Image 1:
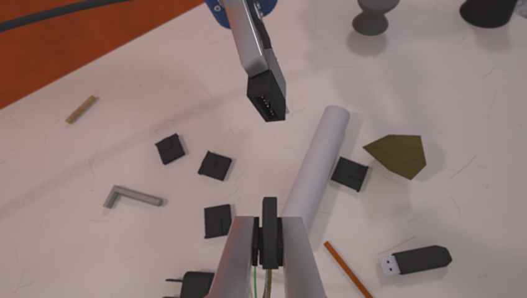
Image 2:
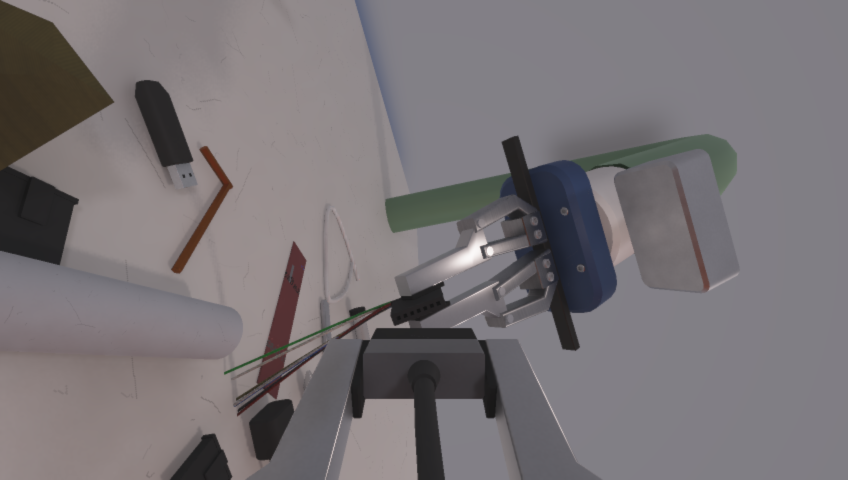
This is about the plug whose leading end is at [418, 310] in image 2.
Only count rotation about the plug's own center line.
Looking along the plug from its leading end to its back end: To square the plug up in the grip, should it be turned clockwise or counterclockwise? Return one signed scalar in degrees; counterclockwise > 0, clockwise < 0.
-3

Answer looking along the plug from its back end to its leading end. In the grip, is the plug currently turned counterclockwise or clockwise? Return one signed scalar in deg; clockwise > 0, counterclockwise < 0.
+3

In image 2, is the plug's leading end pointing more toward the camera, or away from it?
toward

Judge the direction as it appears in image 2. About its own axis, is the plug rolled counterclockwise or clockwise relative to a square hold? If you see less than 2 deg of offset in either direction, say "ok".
counterclockwise
